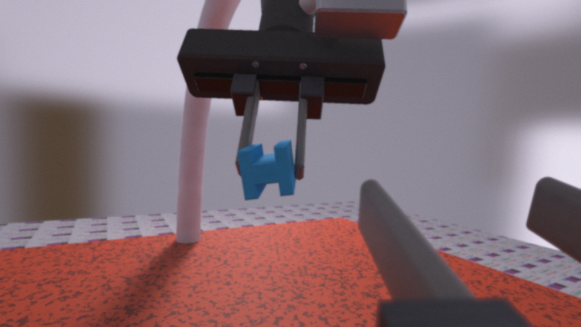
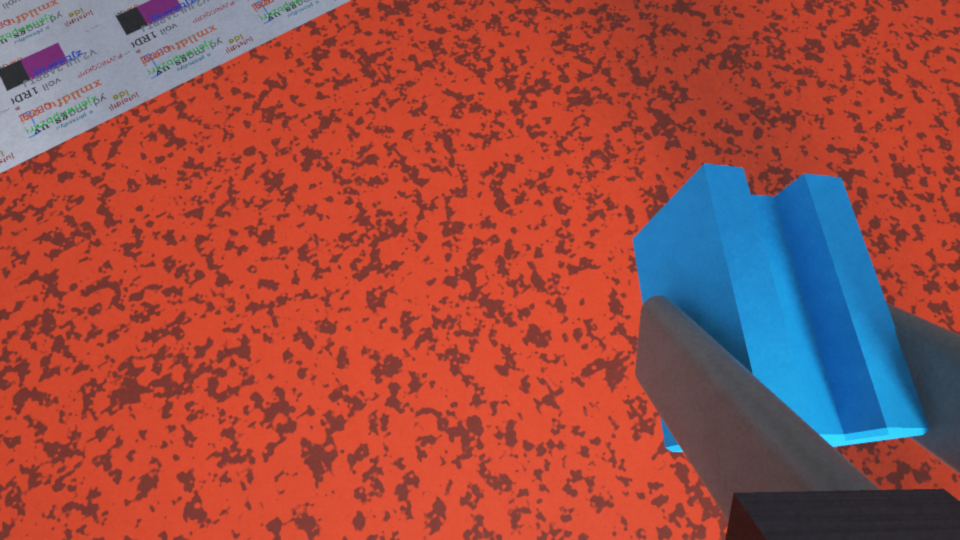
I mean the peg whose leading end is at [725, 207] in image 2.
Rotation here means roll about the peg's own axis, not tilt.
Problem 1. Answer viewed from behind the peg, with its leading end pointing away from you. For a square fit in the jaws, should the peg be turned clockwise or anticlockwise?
anticlockwise
